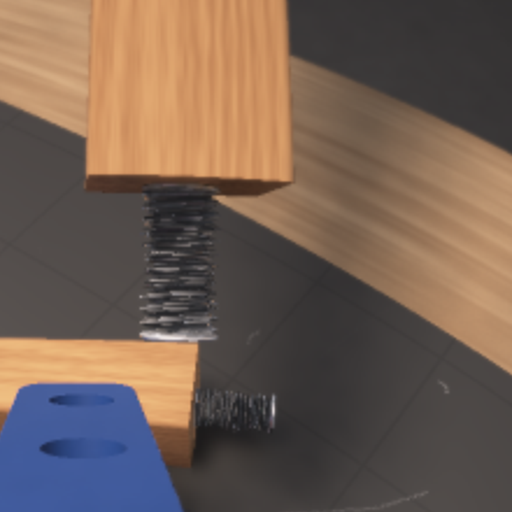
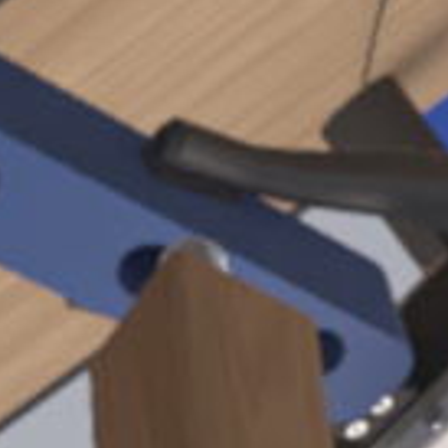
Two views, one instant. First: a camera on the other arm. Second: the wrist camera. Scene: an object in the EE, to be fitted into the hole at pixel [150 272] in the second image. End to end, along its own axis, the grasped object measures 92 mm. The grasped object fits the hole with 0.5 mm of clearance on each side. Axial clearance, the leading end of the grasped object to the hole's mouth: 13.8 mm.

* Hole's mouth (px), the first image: (83, 447)
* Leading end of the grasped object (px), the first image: (179, 338)
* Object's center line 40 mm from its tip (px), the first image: (180, 26)
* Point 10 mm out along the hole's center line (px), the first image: (83, 369)
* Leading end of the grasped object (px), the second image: (191, 264)
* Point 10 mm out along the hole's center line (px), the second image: (153, 310)
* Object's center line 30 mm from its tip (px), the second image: (204, 397)
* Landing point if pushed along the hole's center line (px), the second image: (185, 212)
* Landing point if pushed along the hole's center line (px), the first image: (176, 446)

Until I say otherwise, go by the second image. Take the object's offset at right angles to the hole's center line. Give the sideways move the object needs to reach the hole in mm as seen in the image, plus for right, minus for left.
-6.5 mm

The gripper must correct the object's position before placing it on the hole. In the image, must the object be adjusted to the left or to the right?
To the left

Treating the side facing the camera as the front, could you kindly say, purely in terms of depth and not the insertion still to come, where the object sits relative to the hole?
In front of it
